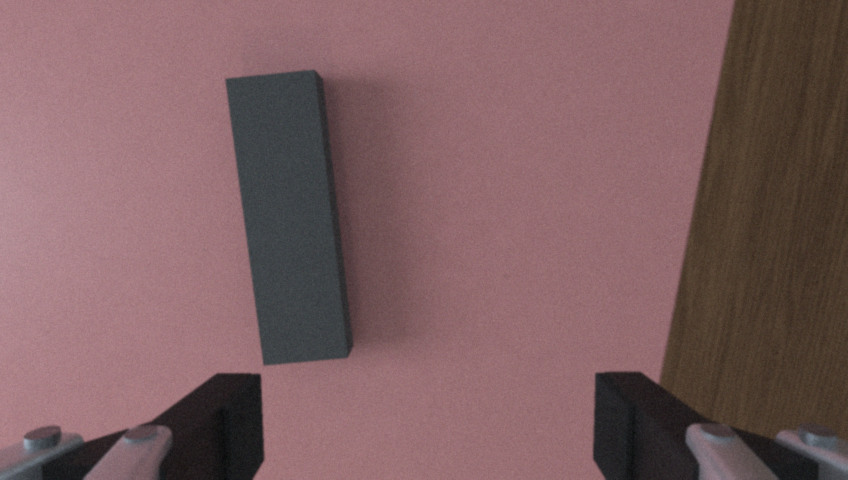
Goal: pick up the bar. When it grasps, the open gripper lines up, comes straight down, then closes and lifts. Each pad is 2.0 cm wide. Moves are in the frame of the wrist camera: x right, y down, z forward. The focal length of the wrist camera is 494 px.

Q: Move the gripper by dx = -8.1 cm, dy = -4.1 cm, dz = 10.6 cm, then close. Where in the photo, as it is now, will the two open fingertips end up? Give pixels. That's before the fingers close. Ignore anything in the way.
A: (156, 234) and (323, 233)

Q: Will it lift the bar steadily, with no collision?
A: No.

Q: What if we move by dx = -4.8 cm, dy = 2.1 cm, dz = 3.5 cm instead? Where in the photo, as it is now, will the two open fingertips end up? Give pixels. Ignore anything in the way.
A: (138, 447) and (388, 446)

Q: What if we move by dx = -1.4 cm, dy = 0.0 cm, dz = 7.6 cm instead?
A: (291, 344) and (485, 343)

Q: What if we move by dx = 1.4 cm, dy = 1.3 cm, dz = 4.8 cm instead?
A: (354, 404) and (583, 403)

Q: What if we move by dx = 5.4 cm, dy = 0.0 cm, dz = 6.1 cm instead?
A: (476, 353) and (688, 352)

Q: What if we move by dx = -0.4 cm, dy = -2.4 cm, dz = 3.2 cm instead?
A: (284, 294) and (539, 293)
